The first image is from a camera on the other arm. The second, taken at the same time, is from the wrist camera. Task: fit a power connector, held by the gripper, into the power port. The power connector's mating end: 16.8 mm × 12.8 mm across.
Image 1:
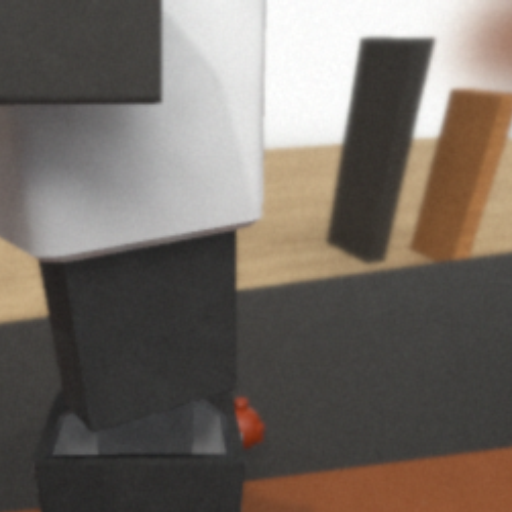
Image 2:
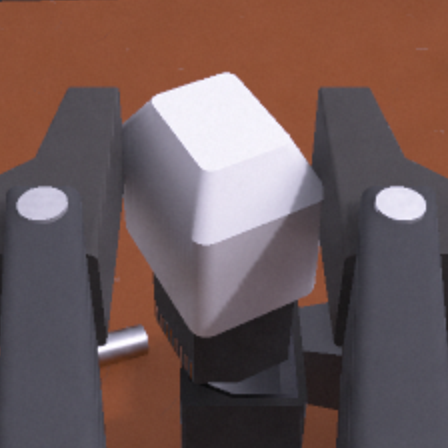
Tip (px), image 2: (216, 333)
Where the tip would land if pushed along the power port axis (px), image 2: (216, 344)
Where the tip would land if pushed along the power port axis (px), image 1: (141, 408)
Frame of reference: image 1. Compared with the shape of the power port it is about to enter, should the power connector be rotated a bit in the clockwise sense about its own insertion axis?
Yes
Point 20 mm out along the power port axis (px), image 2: (245, 240)
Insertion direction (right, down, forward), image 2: [0.00, 0.76, 0.65]
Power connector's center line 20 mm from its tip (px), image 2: (217, 235)
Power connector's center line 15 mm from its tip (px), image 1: (125, 244)
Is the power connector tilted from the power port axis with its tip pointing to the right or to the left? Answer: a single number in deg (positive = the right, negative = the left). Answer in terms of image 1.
4
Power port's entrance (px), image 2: (241, 343)
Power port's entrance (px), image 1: (141, 423)
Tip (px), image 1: (140, 389)
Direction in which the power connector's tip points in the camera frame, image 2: [0.00, 0.72, 0.70]
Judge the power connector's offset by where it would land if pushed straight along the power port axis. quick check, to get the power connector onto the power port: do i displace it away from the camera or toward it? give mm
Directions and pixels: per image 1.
toward the camera, 3.6 mm
